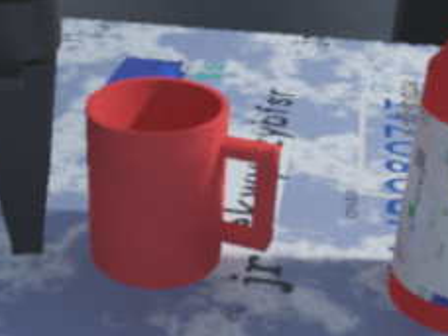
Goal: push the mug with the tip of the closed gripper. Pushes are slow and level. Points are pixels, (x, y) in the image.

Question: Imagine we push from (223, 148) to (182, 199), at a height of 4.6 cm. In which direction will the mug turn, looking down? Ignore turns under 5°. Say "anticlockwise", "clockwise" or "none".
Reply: clockwise
